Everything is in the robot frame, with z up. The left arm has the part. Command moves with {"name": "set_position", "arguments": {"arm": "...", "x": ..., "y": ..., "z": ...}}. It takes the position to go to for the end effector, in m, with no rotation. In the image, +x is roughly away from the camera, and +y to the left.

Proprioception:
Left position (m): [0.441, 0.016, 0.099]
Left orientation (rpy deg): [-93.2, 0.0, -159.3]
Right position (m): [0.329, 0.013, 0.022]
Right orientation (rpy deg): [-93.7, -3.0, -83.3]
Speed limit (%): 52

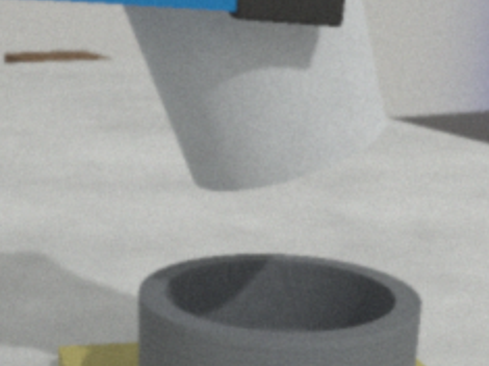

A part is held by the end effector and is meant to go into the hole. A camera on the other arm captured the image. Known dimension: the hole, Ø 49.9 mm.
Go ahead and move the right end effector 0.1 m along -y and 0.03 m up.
{"name": "set_position", "arguments": {"arm": "right", "x": 0.329, "y": -0.087, "z": 0.052}}
